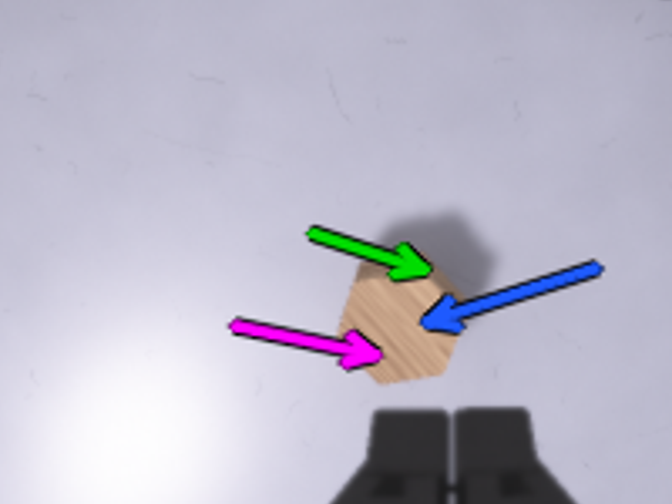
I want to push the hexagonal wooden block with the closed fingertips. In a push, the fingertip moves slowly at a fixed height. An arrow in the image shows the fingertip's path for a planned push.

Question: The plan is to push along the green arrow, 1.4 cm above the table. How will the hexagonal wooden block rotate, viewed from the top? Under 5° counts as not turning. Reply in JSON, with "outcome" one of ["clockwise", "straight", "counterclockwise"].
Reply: {"outcome": "clockwise"}

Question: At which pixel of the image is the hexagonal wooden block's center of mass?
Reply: (401, 318)
